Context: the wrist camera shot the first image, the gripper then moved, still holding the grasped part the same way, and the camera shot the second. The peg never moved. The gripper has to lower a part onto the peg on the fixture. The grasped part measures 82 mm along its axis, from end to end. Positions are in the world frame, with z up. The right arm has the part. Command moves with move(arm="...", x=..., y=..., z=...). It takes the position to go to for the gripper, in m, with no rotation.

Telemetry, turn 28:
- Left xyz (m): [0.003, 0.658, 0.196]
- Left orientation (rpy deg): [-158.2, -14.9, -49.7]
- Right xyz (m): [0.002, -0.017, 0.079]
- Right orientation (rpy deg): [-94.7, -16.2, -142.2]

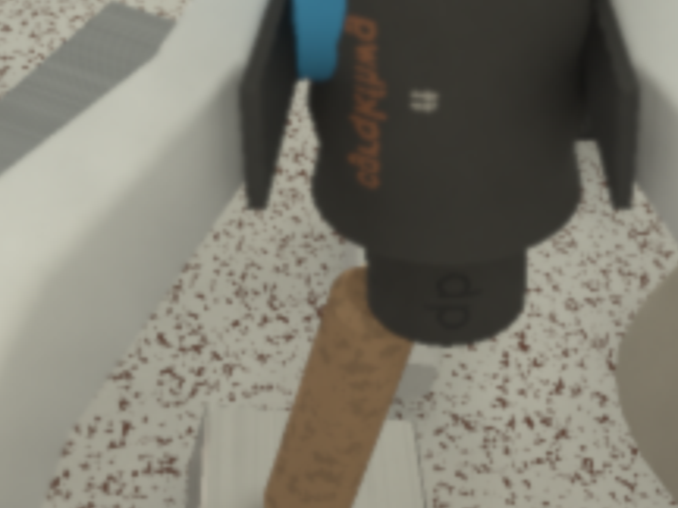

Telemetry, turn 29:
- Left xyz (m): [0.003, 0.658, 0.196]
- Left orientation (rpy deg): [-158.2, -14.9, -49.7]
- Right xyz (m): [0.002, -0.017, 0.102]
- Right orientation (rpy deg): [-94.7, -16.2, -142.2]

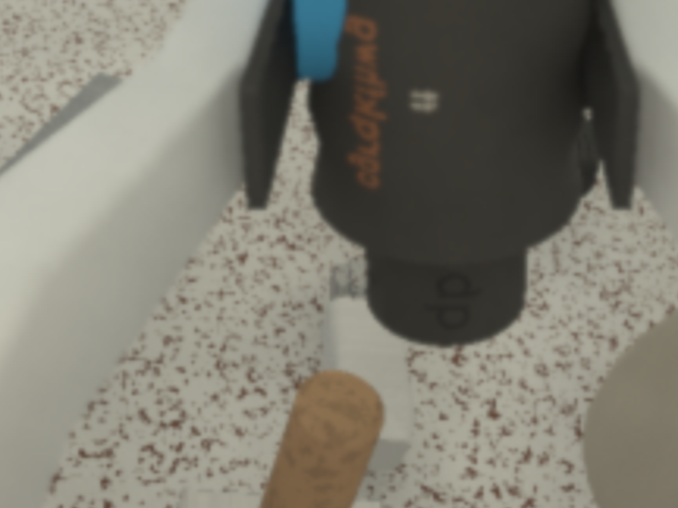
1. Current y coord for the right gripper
-0.017 m
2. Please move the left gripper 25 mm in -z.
move(arm="left", x=0.003, y=0.658, z=0.171)
